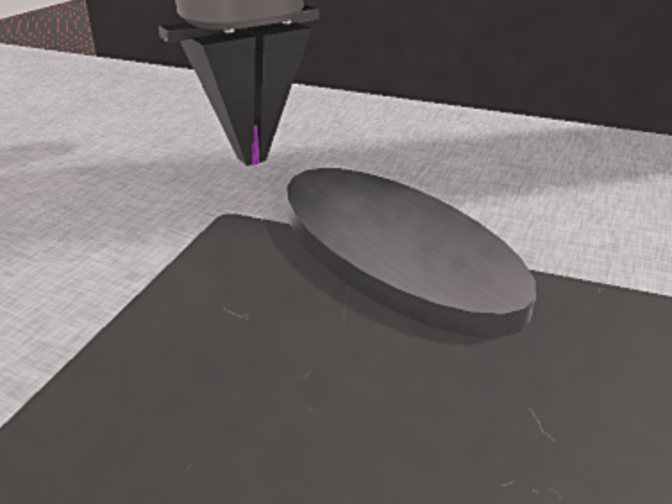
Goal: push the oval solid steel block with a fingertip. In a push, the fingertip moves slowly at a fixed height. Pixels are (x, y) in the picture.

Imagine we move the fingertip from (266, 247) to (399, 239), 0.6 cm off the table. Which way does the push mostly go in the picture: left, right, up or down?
right

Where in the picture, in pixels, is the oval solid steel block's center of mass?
(393, 237)

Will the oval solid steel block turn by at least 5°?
No
